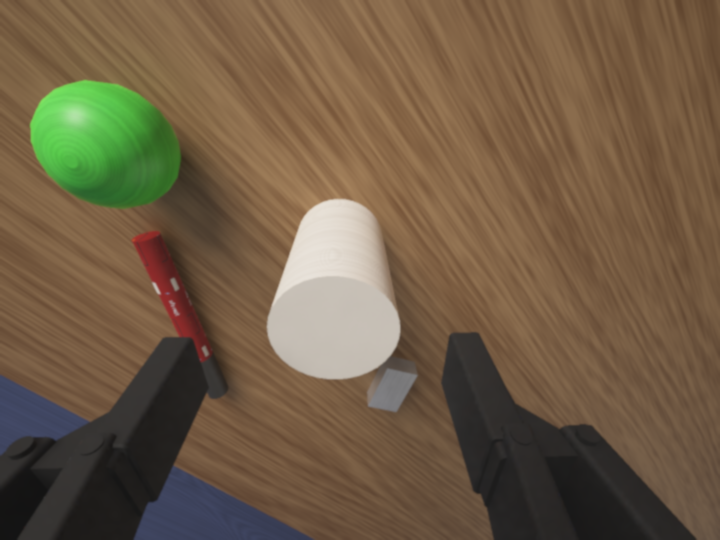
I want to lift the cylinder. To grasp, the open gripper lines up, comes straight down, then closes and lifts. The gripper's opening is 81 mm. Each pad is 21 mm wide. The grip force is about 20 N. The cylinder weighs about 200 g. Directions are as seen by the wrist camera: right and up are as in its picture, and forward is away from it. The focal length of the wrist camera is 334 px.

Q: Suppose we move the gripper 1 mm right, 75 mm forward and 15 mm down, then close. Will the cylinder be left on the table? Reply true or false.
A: true

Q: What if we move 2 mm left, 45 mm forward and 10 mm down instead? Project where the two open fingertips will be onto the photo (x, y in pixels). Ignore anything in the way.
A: [243, 357] and [416, 354]

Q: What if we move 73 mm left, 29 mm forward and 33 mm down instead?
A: [59, 423] and [254, 418]

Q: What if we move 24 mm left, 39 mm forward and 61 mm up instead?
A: [189, 203] and [370, 202]

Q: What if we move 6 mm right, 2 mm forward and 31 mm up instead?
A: [222, 269] and [460, 266]

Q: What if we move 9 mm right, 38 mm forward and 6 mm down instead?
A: [262, 353] and [442, 350]

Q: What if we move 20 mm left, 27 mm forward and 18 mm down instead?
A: [183, 390] and [379, 386]

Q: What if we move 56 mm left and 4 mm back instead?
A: [20, 367] and [275, 363]
